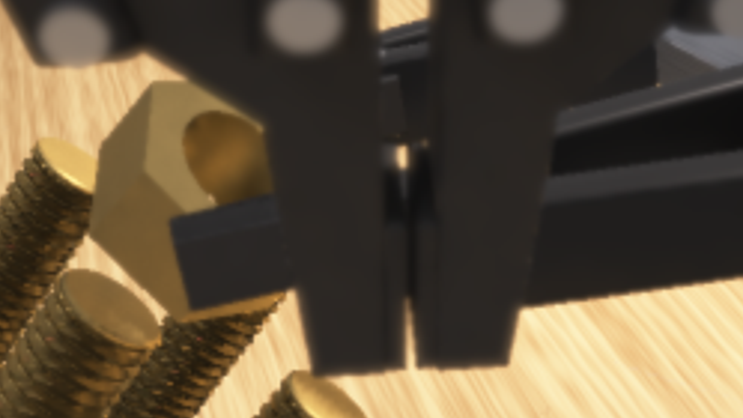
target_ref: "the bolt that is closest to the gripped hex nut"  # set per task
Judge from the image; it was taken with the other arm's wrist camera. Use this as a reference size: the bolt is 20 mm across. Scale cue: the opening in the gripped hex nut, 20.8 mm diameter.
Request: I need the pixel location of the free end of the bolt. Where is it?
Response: [113, 304]

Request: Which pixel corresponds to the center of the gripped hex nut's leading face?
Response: [182, 228]

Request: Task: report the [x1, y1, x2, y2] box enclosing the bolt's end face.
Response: [65, 268, 159, 341]

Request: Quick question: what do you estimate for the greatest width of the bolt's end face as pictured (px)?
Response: 111

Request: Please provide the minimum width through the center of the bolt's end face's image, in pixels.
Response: 44

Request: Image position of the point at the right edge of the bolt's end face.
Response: [158, 336]

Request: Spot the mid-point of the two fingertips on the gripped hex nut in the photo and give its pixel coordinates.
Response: [169, 205]

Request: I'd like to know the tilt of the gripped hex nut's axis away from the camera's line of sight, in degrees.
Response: 48.2

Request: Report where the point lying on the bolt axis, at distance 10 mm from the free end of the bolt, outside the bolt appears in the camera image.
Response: [146, 257]

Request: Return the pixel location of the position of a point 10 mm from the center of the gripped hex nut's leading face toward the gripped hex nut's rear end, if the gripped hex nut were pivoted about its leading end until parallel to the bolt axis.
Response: [218, 178]

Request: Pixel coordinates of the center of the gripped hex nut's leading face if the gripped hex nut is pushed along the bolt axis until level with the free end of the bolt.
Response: [124, 310]

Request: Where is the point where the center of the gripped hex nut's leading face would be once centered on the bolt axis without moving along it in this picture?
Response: [171, 221]

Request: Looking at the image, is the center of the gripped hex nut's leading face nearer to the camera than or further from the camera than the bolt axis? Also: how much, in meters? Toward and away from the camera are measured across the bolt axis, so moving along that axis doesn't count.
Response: 0.0004 m further

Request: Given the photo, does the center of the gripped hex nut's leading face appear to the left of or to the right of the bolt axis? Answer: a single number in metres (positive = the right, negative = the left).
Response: 0.0020

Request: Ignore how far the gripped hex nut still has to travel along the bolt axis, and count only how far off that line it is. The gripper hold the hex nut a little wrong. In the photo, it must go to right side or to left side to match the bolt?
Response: Left side

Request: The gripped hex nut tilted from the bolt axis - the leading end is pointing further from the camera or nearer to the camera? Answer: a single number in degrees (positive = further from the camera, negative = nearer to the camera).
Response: 23.8

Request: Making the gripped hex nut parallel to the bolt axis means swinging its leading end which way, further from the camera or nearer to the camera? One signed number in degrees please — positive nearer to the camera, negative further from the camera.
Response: 23.8

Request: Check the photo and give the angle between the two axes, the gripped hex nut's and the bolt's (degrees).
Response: 24.5
